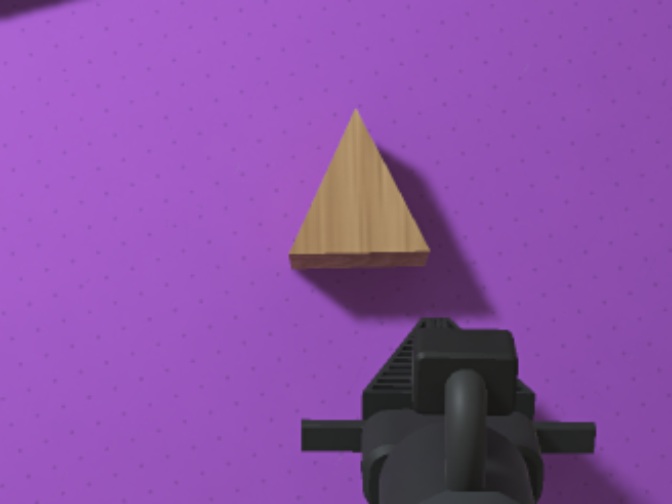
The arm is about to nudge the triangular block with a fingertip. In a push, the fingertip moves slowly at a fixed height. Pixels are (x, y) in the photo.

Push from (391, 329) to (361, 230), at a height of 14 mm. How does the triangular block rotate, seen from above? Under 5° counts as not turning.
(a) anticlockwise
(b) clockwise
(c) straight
c
